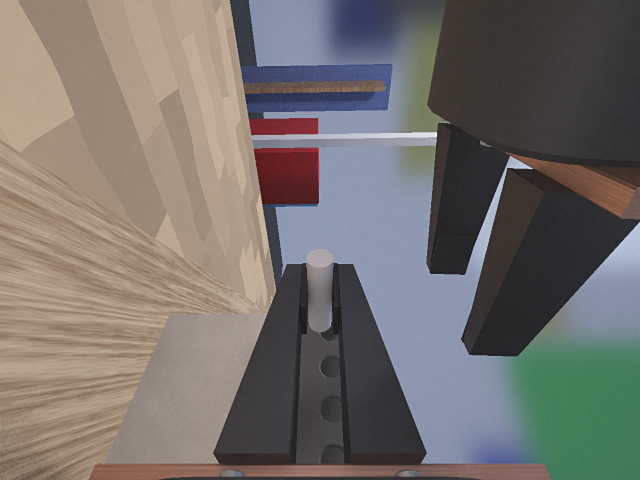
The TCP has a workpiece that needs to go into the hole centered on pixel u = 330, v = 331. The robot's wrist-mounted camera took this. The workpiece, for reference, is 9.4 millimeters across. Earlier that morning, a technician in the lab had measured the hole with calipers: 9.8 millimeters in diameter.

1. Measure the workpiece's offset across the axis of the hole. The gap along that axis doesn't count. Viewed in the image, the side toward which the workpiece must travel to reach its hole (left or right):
Right
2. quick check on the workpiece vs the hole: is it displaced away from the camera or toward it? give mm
toward the camera, 9.4 mm
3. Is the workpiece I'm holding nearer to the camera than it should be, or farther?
It's nearer than it should be.
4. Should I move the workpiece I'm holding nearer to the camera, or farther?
I should move it farther.
